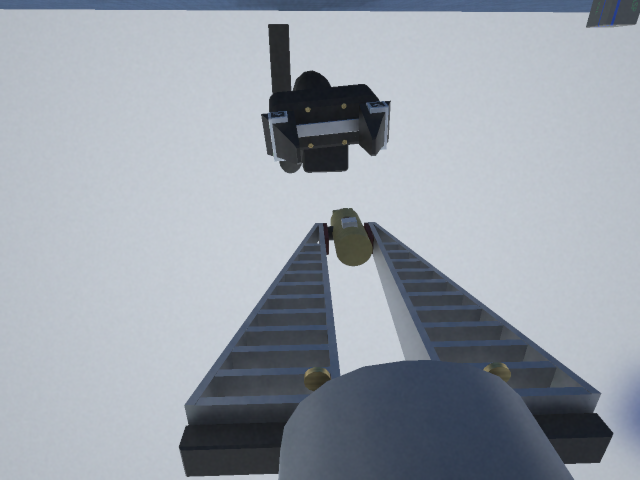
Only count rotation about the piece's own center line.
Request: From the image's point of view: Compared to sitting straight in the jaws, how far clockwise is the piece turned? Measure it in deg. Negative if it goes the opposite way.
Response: -6
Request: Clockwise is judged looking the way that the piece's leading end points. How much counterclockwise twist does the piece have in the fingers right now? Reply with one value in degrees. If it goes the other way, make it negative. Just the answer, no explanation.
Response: 6
